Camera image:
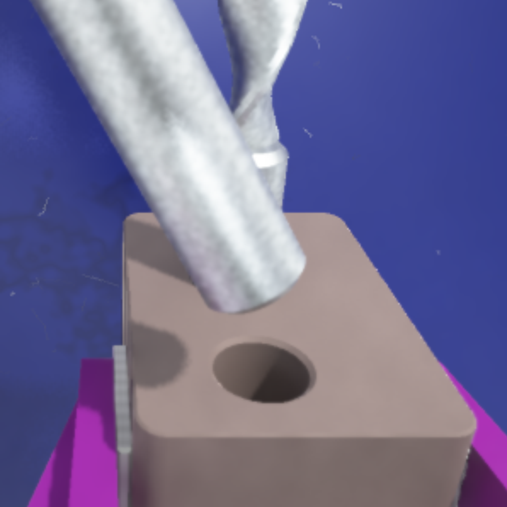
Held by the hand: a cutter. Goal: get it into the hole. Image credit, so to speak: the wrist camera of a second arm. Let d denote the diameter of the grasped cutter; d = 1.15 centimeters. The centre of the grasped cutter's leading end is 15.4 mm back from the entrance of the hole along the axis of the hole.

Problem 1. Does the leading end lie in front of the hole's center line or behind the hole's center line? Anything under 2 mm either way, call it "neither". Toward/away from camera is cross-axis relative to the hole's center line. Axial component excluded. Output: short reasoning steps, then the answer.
Leading end at (258, 286), hole at (261, 367)
Gap along the axis ≈ 15.4 mm
Pushed straight in, it lands at (245, 399)
Its miss has a component of 34.6 px toward the viewer
Scale that way ≈ 5.34 px/mm
Offset = 34.6 / 5.34 = 6.5 mm
Answer: In front

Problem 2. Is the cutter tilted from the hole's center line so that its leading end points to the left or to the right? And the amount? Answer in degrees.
31° right
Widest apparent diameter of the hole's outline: 99 px
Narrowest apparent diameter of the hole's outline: 59 px
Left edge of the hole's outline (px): (213, 359)
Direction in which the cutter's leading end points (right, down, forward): [0.50, 0.82, 0.28]
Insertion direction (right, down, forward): [0.00, 0.89, 0.45]
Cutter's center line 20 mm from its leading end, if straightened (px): (279, 104)
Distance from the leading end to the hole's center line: 6.6 mm
